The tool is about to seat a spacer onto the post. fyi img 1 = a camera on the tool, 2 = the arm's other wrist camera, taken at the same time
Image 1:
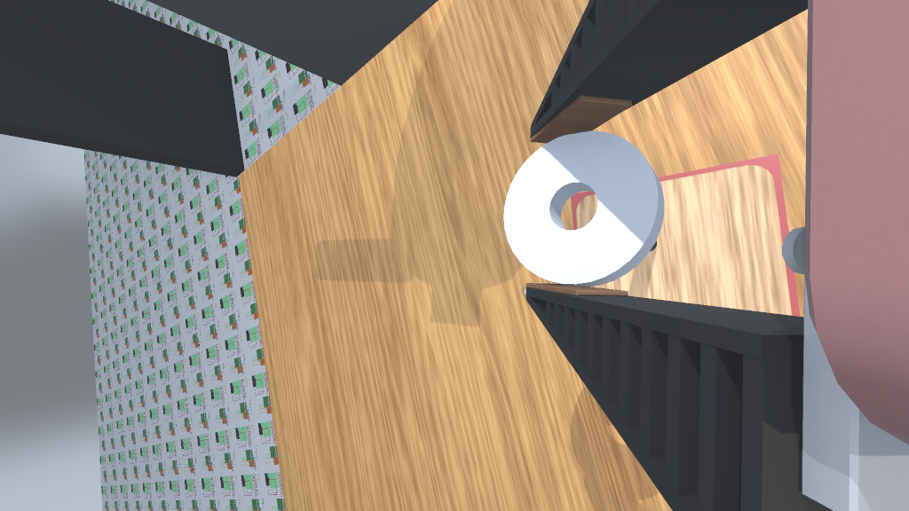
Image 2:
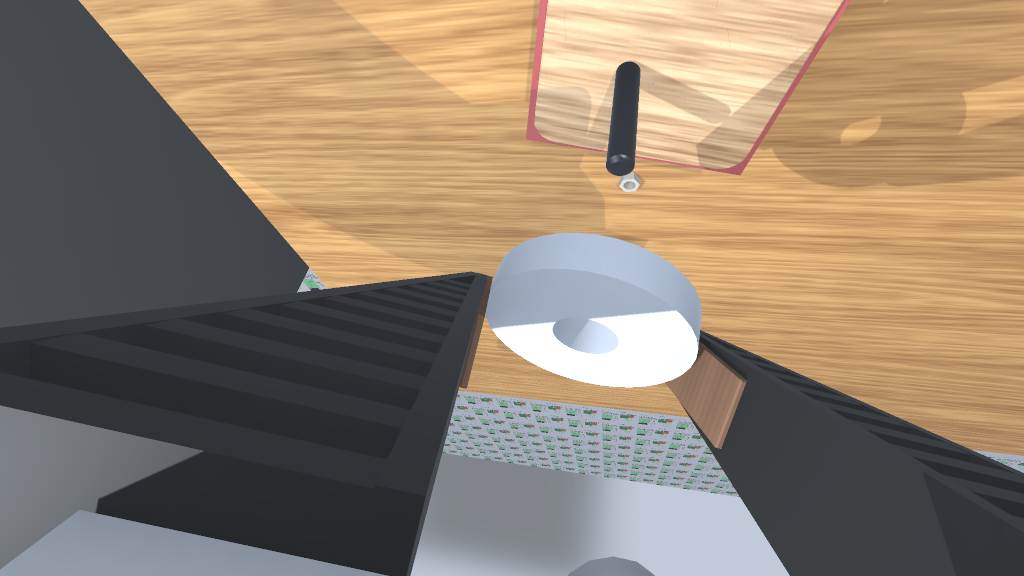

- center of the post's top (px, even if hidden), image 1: (621, 236)
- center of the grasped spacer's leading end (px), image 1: (583, 213)
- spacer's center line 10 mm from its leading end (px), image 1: (573, 206)
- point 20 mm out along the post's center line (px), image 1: (607, 232)
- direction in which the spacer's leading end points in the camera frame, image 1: [0.58, 0.16, 0.80]
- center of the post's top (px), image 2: (619, 168)
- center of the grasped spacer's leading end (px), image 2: (593, 302)
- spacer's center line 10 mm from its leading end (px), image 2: (585, 335)
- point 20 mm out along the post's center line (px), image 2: (615, 218)
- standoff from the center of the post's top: 50.0 mm
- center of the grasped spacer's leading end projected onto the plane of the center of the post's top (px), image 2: (608, 162)
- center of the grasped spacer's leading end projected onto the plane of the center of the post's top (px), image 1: (624, 227)
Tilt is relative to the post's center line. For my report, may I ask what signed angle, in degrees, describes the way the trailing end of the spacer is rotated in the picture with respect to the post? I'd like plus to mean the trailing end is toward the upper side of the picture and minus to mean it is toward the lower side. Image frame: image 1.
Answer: +7°
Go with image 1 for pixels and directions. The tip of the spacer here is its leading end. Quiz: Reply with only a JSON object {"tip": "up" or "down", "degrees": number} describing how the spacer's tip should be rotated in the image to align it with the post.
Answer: {"tip": "up", "degrees": 7}
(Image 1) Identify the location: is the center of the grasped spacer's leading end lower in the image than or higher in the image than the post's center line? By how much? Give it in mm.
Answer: 4.3 mm higher
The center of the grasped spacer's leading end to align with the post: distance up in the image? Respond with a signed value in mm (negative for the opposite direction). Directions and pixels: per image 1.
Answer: -4.3
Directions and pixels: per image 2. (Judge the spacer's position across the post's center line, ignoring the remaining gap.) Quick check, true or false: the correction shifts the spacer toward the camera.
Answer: False
